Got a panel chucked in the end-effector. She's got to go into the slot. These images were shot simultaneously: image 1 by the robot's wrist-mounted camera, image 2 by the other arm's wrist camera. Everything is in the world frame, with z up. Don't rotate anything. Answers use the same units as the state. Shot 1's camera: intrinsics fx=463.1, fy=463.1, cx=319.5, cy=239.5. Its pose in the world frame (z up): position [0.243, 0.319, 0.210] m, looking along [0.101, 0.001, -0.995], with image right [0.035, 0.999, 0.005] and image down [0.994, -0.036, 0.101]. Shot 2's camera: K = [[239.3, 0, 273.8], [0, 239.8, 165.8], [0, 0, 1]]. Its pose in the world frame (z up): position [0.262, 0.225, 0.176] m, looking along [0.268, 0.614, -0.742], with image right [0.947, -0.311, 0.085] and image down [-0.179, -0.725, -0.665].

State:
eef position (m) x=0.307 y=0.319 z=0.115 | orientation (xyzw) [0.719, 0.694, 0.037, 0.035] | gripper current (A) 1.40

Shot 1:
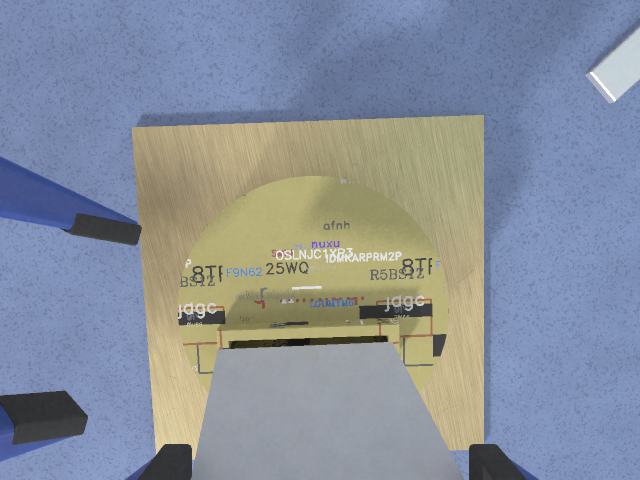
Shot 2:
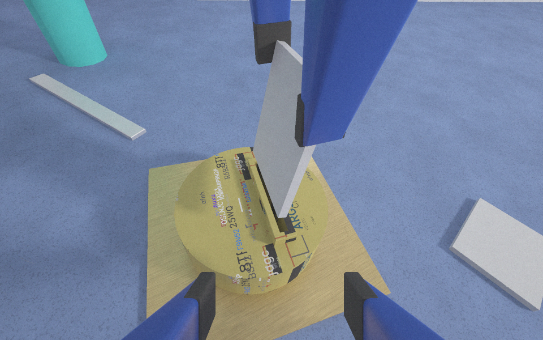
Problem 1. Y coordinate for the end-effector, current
0.319 m

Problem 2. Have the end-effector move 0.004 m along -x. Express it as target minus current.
x=-0.004 y=0.000 z=0.000

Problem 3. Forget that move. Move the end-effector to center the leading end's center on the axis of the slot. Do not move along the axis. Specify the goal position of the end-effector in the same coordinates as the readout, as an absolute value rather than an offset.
x=0.310 y=0.319 z=0.115
